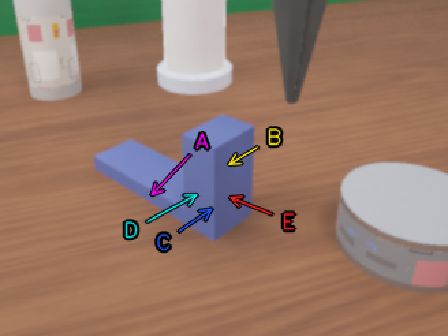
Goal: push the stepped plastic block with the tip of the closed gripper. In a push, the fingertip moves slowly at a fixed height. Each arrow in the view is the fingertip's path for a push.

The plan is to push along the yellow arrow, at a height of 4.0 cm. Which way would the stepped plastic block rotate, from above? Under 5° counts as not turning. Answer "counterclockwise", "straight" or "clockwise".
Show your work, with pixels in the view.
The push goes from (257, 147) to (229, 164).
In the view, it goes mostly left.
The center of mass is at (190, 176). Projected to the push's height, it's at (189, 157).
The push's line passes below the center of mass.
Pushing left, below the center of mass, turns it clockwise.
Answer: clockwise
